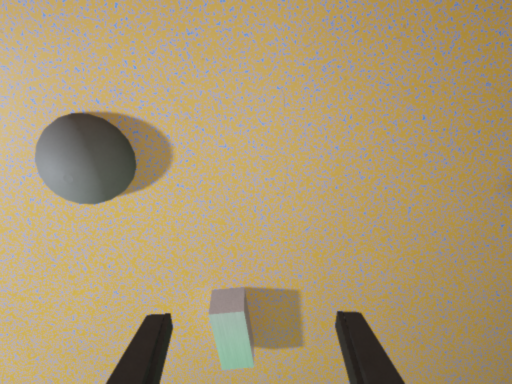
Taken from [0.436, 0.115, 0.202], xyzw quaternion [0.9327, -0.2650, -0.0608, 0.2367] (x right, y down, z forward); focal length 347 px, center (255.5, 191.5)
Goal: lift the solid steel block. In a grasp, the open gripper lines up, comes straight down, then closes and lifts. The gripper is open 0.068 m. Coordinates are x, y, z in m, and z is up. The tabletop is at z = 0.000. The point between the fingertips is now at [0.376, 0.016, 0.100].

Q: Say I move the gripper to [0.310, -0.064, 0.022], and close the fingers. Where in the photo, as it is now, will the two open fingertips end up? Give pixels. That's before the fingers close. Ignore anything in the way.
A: [189, 333] and [279, 332]

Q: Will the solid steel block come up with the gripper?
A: Yes

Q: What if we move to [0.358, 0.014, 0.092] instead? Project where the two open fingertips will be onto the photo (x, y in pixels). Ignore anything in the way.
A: [148, 323] and [298, 321]

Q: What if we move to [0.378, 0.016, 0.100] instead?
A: [174, 318] and [338, 316]
